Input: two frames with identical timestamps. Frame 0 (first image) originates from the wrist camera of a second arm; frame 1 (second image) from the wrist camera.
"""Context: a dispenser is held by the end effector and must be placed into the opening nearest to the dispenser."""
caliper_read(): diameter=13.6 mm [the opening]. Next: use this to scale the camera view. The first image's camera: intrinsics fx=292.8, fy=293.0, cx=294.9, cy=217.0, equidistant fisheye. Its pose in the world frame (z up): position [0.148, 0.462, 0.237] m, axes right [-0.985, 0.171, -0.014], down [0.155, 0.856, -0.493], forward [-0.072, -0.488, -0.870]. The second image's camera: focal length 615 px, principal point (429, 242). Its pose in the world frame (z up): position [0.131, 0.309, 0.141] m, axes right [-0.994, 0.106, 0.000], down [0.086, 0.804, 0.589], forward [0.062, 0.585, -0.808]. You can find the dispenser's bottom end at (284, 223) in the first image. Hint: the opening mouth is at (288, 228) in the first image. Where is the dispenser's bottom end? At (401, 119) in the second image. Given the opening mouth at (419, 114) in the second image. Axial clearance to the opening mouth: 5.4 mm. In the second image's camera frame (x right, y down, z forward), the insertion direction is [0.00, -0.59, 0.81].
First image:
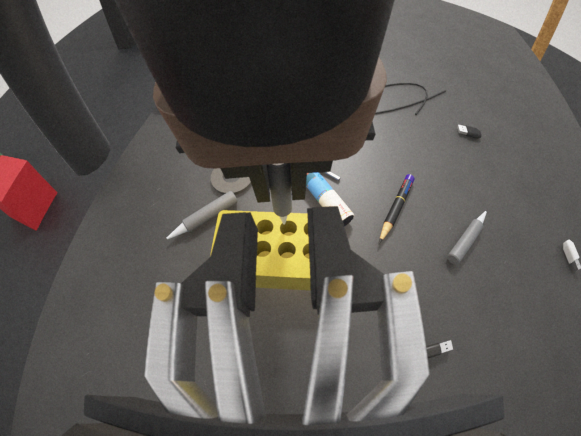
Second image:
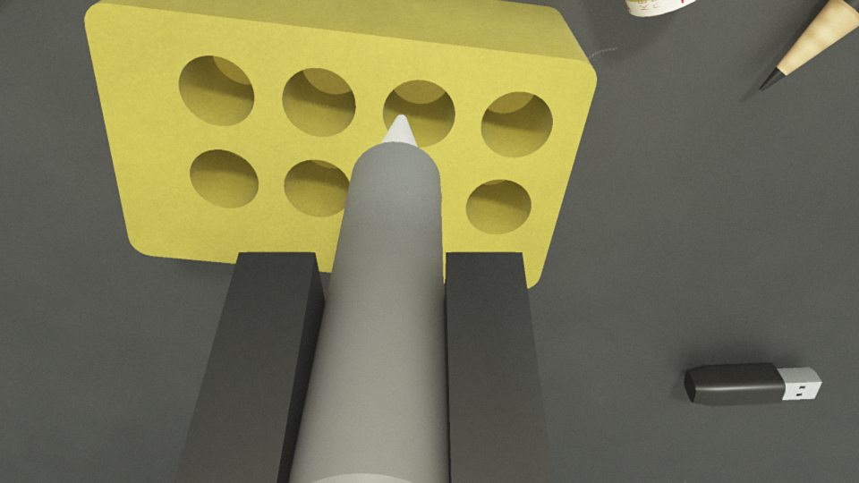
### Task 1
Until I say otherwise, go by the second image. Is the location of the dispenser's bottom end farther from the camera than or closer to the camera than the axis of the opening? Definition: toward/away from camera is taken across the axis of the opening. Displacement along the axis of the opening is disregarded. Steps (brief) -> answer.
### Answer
The second image: tip at (401, 119), opening at (419, 114)
The first image: tip at (284, 223), opening at (288, 228)
Let g be the gap along the axis, d the offset away from the second image's camera, and s the offset to the right in the second image
s ≈ -3.2 mm
In the second image it looks 1.0 mm out along the axis: 0.41 g + 0.91 d + 0.03 s = 1.0
In the first image it looks 3.8 mm out along the axis: 0.46 g - 0.88 d - 0.08 s = 3.8
Solving: g = 5.4 mm, d = -1.2 mm
=> Closer
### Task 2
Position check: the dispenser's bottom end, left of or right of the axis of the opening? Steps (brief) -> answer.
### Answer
Tip at (401, 119), opening at (419, 114)
Gap along the axis ≈ 5.4 mm
Pushed straight in, it lands at (402, 107)
Its miss has a component of 17.0 px left
Scale that way ≈ 5.37 px/mm
Offset = 17.0 / 5.37 = 3.2 mm
=> Left
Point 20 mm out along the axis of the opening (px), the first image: (287, 215)
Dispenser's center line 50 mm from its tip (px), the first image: (280, 185)
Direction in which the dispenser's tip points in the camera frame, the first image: [0.01, 0.49, 0.87]
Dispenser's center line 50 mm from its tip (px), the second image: (385, 308)
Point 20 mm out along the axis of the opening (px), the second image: (417, 167)
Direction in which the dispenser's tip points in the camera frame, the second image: [0.00, -0.59, 0.81]
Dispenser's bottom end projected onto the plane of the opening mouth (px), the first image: (284, 226)
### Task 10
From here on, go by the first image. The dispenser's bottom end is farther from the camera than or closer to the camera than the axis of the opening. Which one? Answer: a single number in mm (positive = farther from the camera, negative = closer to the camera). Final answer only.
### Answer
1.6
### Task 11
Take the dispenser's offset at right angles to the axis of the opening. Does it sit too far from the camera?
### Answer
Yes.
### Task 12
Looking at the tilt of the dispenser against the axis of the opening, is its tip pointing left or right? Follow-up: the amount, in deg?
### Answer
0 degrees
